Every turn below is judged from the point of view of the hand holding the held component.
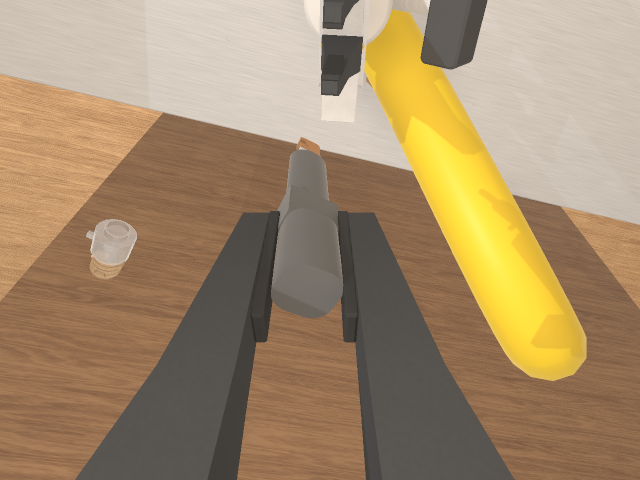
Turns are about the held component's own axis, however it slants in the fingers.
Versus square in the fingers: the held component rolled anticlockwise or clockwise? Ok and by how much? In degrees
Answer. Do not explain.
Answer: clockwise, 27°
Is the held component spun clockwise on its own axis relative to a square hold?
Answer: yes
